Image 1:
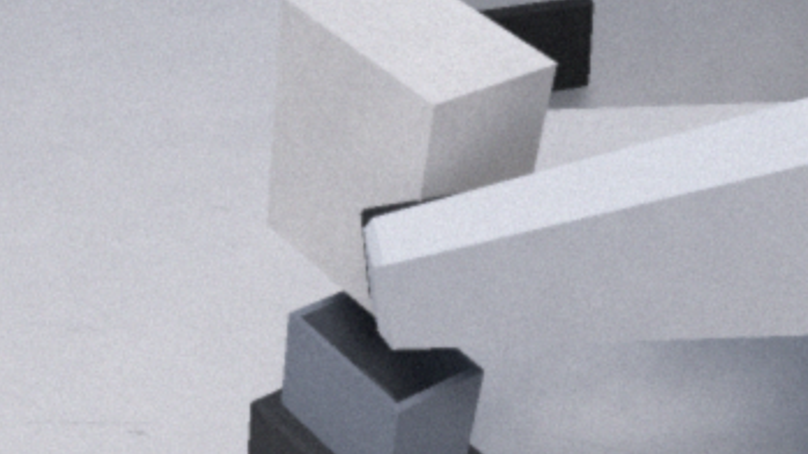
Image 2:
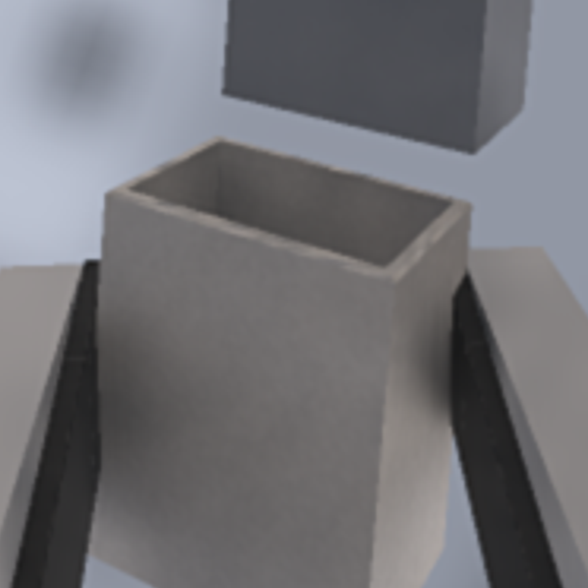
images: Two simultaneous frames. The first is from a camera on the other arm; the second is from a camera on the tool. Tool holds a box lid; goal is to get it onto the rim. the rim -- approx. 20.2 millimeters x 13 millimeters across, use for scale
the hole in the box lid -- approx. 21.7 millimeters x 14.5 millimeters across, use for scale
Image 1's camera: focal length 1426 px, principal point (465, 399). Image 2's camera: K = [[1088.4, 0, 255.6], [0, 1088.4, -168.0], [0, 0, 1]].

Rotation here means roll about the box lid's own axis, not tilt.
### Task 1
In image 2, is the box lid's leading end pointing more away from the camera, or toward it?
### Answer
Toward
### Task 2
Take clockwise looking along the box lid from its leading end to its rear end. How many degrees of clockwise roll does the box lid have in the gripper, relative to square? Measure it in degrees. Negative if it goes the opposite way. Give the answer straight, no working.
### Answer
29
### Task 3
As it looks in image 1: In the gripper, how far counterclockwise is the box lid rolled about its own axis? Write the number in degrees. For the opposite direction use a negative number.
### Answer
29
